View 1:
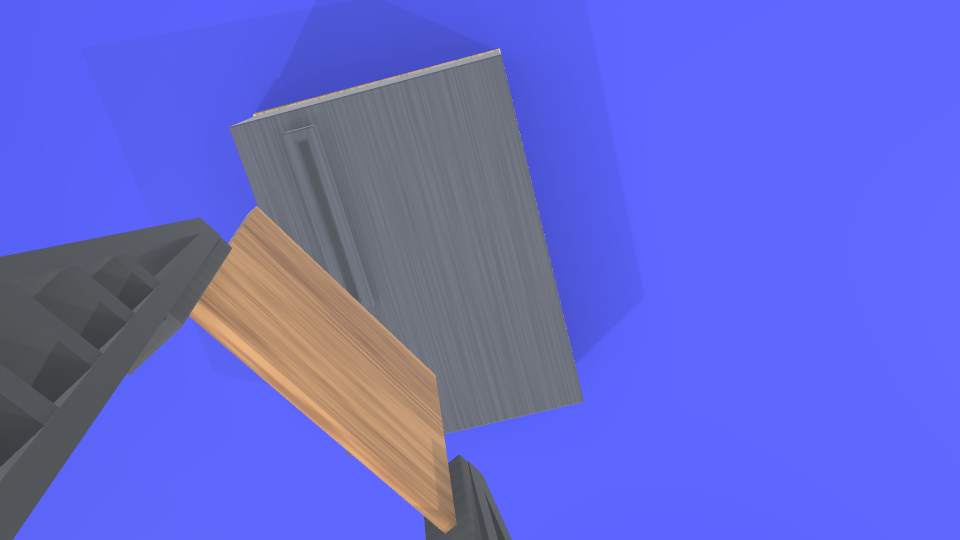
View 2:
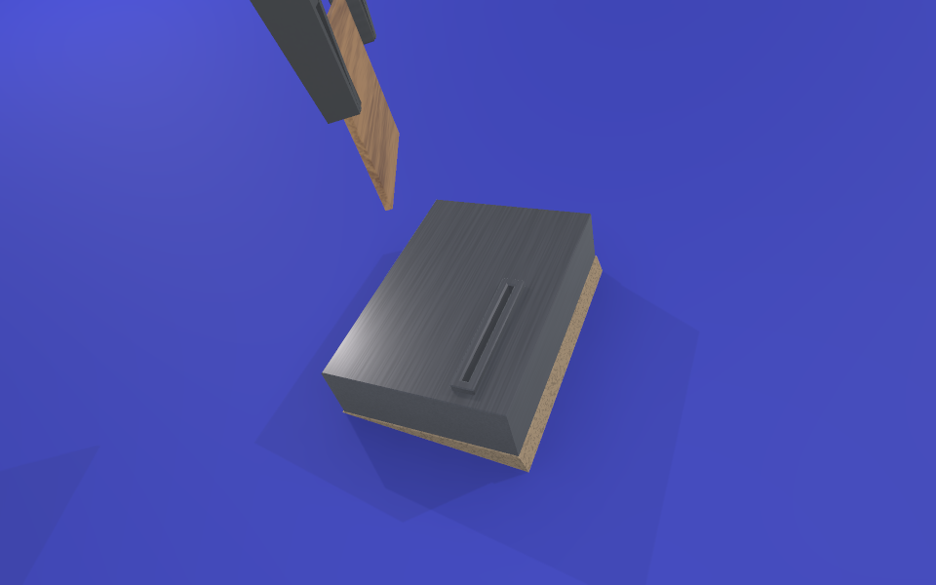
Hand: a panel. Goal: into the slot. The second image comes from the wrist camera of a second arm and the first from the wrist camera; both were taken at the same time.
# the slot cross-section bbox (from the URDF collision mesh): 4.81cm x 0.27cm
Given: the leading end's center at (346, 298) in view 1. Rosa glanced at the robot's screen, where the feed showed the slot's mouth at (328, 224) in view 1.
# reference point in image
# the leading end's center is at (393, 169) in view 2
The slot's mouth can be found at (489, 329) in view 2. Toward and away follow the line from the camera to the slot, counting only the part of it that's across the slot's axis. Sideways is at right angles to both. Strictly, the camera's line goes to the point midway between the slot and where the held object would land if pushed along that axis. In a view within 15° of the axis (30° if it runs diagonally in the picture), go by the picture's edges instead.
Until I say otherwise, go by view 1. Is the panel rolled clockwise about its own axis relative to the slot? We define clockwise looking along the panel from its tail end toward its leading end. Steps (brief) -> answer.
Across its leading end, its midline runs from (252, 209) to (431, 378)
Matched to the slot, that would run from (305, 179) to (383, 403)
So it's rolled about 27° counterclockwise
Final answer: no
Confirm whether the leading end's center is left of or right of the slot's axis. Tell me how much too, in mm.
right, 12.0 mm
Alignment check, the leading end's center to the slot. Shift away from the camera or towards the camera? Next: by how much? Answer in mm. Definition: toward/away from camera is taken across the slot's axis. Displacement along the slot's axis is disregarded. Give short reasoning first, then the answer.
View 1: leading end at (346, 298), slot at (328, 224)
View 2: leading end at (393, 169), slot at (489, 329)
Let g be the gap along the axis, d the offset away from view 1's camera, and s the offset to the right in view 1
s ≈ 12.0 mm
In view 1 it looks 9.5 mm out along the axis: 0.32 g + 0.95 d - 0.08 s = 9.5
In view 2 it looks 55.7 mm out along the axis: 0.67 g + 0.12 d + 0.73 s = 55.7
Solving: g = 72.5 mm, d = -13.4 mm
Final answer: away, 13.4 mm
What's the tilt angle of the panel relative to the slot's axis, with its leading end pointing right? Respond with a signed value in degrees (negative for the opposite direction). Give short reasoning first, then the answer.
Leading end at (346, 298)
30 mm back along its center line: (337, 368)
If it were straight, that would be at (314, 367)
The difference has a component of 20.4 px right
At about 6.6 px/mm, that's 20.4 / 6.6 = 3.1 mm
Its tail end leans asin(3.1 / 30) = 6° that way, so its leading end points left
Final answer: -6
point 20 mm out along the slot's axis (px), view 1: (314, 244)
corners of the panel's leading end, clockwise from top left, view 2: (393, 135), (399, 133), (393, 209), (385, 211)
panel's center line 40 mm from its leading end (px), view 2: (339, 43)
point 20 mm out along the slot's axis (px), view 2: (478, 292)
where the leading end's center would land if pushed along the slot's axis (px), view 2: (447, 322)
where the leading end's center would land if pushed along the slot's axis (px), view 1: (388, 209)
